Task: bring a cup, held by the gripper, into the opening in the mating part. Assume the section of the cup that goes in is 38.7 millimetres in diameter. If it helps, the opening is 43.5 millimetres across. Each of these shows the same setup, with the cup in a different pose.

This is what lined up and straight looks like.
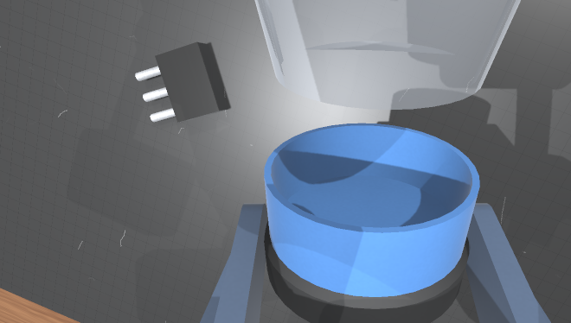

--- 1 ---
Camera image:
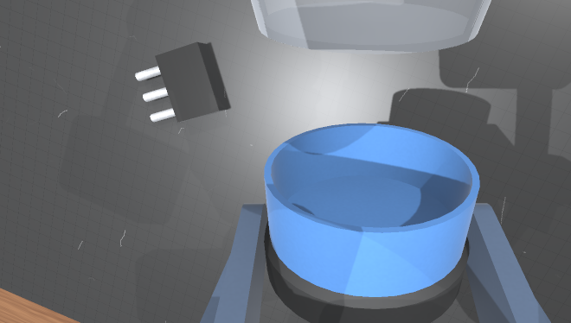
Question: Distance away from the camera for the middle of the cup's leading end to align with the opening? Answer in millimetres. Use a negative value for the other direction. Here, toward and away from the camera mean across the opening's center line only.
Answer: -1

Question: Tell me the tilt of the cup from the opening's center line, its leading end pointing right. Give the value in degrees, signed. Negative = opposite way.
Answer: 0

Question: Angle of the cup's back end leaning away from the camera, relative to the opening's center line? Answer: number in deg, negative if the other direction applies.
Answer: 0
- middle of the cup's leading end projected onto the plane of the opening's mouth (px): (358, 164)

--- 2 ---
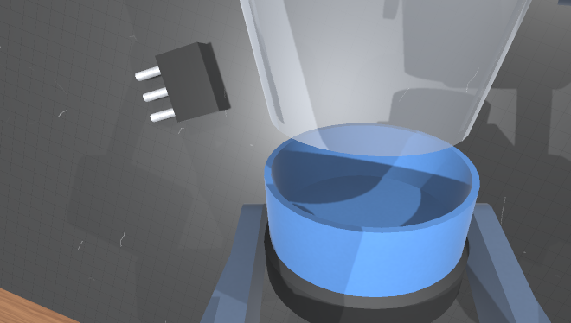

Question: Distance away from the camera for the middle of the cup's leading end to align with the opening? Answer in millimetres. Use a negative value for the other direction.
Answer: 3

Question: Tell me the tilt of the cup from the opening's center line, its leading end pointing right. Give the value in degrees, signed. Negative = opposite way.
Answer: -1

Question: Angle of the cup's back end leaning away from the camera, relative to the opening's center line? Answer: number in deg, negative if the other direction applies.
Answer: 4
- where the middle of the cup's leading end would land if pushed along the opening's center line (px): (364, 172)

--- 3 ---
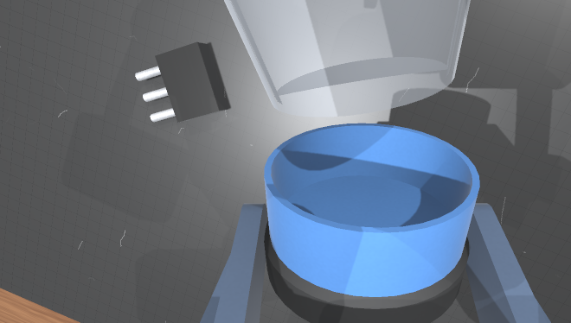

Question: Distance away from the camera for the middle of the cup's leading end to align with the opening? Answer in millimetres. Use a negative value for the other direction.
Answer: -8

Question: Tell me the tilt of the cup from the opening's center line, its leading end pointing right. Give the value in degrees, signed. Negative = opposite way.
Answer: 10

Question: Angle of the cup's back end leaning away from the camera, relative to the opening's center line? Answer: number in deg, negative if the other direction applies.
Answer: 3
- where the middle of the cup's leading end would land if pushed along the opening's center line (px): (356, 149)
